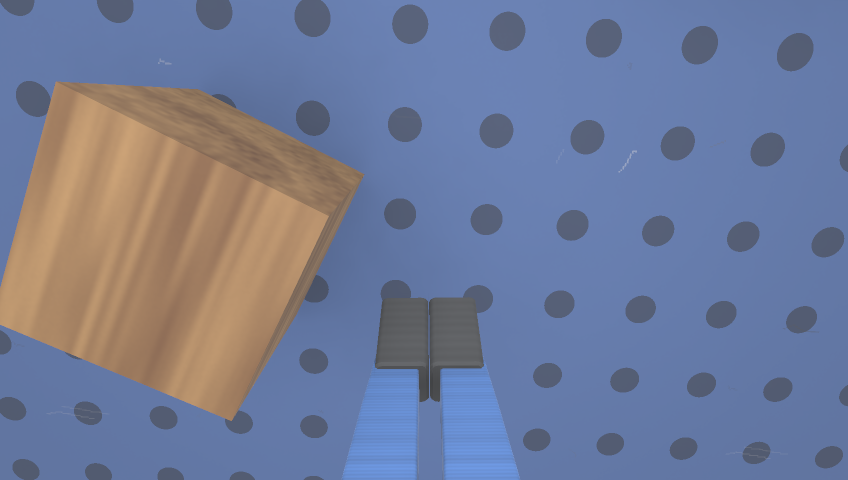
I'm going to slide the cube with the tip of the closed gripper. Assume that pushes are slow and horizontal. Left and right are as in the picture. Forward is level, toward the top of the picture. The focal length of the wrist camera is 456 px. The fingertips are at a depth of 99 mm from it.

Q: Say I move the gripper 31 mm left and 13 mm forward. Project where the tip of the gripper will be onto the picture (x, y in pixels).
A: (282, 259)

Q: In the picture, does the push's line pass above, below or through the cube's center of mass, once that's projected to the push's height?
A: Through it

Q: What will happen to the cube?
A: It slides along with almost no turn.
